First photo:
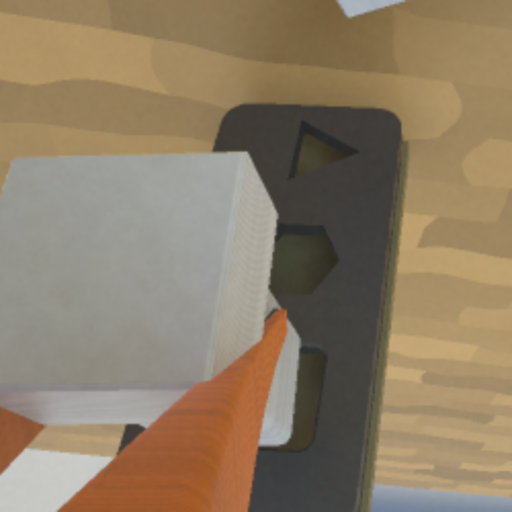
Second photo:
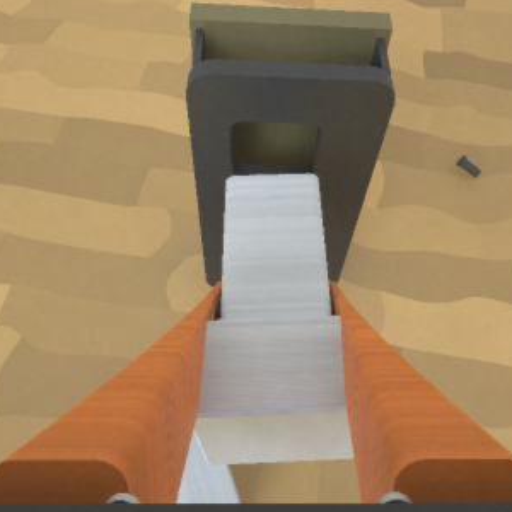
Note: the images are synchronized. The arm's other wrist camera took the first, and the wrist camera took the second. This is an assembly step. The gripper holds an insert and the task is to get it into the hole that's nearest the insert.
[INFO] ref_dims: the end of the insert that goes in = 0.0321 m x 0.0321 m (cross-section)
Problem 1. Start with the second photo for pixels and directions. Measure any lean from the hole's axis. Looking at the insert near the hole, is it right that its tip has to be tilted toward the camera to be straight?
Yes
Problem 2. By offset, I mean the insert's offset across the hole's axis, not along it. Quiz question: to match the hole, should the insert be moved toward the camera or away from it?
Away from it
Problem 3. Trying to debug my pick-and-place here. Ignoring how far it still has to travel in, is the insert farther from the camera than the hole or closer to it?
Closer
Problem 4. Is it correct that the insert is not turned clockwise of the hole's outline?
Yes
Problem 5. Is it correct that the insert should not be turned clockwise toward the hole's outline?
No
